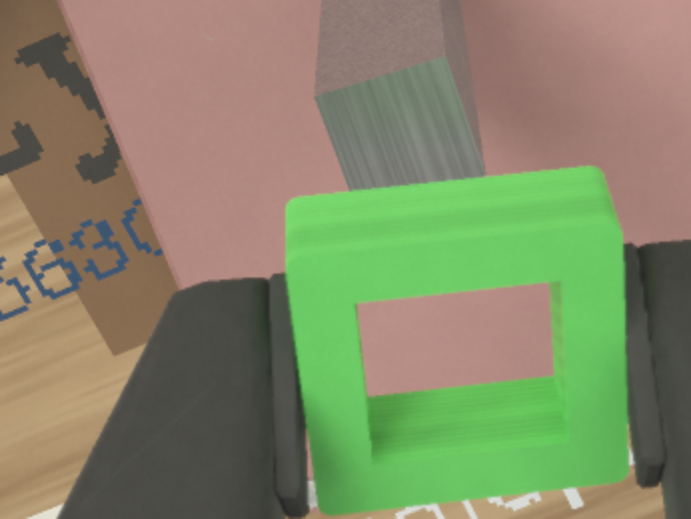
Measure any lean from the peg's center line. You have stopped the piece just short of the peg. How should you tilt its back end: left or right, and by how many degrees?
Left, 2°
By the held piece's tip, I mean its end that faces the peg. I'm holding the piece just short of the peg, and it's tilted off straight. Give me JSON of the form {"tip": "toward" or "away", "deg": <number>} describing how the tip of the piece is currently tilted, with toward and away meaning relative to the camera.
{"tip": "toward", "deg": 7}
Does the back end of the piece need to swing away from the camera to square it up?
No
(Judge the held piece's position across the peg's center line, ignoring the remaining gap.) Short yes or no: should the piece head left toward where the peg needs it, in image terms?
Yes
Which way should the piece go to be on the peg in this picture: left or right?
left
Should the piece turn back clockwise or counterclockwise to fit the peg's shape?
counterclockwise
